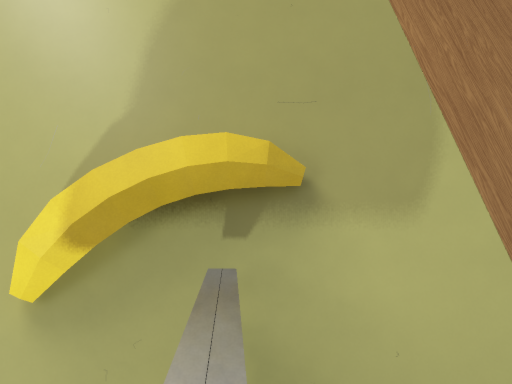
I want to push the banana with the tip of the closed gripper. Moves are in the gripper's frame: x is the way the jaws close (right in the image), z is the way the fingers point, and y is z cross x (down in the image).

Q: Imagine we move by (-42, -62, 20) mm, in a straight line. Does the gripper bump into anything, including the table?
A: No
